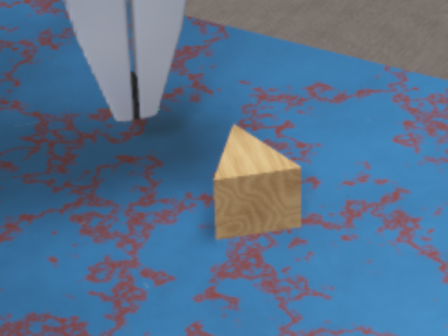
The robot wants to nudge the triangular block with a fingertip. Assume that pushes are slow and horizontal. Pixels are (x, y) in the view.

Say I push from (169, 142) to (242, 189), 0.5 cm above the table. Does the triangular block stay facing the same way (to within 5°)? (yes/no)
no
